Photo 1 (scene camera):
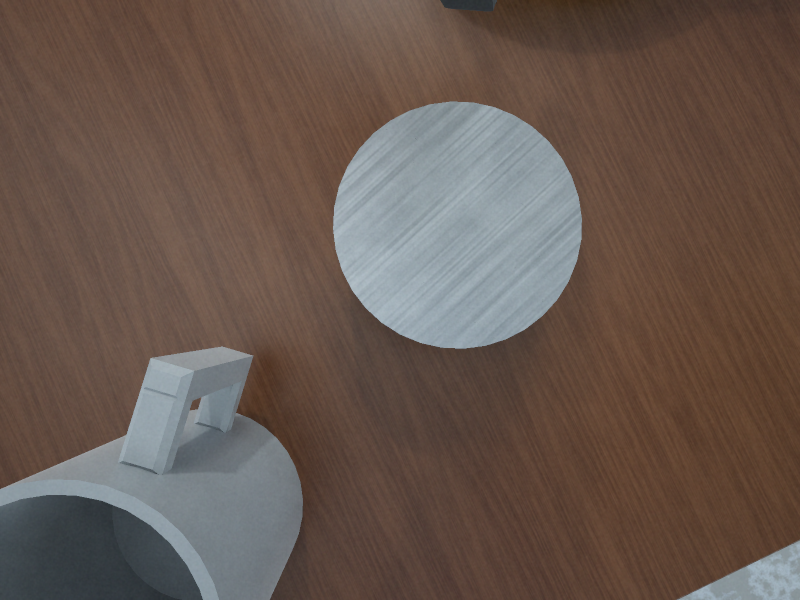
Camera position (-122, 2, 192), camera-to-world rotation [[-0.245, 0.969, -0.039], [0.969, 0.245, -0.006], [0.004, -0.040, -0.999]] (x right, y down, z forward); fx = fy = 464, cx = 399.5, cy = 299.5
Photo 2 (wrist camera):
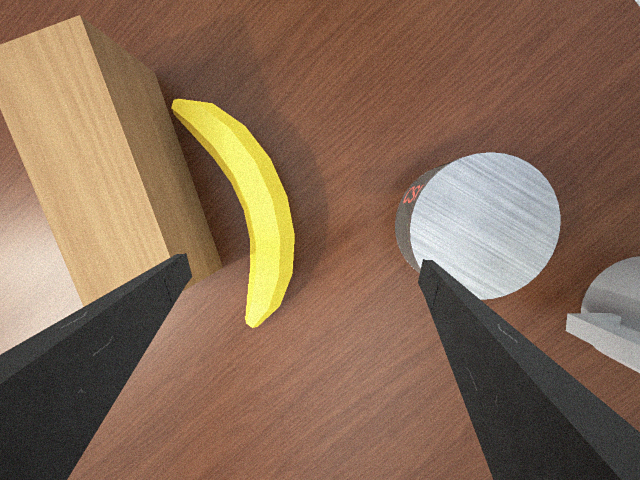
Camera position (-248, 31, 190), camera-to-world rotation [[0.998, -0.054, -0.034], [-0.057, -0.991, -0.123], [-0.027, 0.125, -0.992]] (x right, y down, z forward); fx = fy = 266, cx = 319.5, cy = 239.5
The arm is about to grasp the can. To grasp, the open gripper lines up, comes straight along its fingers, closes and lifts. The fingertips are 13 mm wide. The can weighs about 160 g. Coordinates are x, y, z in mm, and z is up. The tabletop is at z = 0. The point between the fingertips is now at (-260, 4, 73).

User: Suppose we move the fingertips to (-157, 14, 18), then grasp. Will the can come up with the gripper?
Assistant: Yes.
